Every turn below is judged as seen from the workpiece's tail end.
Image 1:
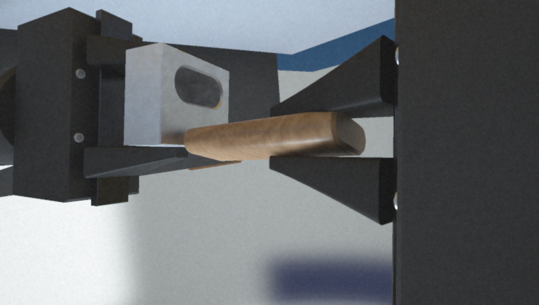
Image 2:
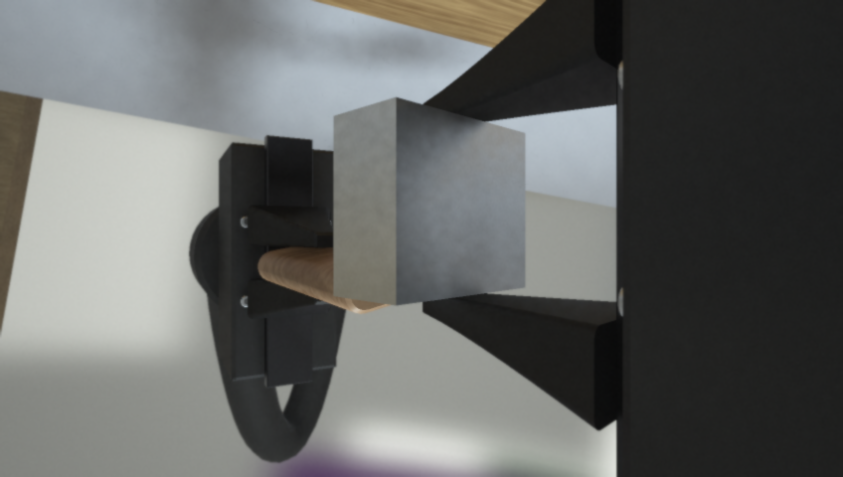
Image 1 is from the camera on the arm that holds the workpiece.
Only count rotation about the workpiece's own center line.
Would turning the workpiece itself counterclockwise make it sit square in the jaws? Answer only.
yes
